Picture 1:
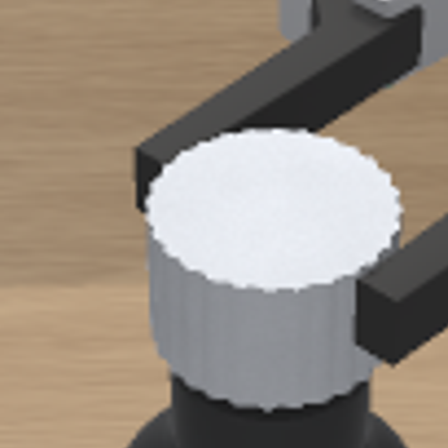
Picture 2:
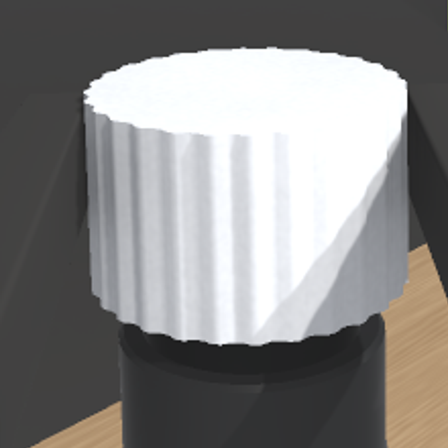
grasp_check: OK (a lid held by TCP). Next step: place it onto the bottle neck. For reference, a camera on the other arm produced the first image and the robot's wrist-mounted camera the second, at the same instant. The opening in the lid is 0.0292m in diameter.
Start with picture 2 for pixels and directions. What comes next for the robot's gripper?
It's lined up and straight, so slide it straight on.
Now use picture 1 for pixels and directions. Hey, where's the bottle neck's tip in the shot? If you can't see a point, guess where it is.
(271, 350)
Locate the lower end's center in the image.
(272, 321)
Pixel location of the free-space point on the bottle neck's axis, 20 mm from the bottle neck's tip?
(273, 236)
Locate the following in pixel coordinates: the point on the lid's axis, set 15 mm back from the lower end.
(273, 235)
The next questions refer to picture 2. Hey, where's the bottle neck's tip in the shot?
(251, 320)
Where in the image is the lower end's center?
(249, 272)
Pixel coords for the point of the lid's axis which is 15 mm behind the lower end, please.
(246, 133)
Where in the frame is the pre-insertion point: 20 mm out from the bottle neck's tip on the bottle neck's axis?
(247, 137)
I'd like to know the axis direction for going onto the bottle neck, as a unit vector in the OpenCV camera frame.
[0.02, 0.99, 0.15]
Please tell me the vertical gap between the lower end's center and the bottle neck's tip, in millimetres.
5
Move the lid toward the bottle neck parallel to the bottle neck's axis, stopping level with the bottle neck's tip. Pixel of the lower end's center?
(251, 320)
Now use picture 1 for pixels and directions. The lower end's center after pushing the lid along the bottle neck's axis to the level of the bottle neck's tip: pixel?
(271, 351)
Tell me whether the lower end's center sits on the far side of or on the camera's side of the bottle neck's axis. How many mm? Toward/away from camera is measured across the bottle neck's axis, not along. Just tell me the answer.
0 mm
